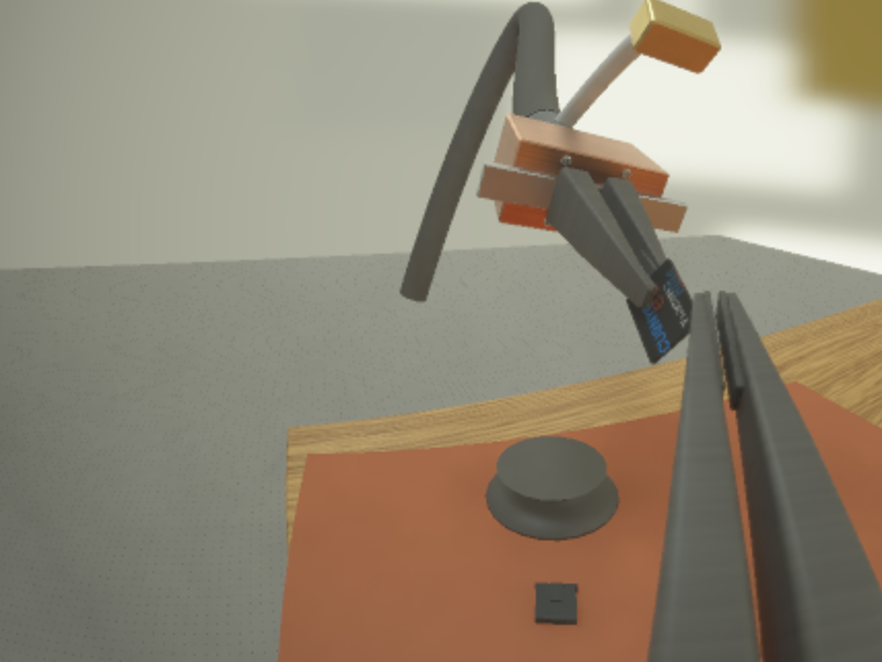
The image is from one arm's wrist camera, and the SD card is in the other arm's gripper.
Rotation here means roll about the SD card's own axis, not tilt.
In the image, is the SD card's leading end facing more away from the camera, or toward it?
toward
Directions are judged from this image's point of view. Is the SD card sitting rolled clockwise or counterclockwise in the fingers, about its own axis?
clockwise
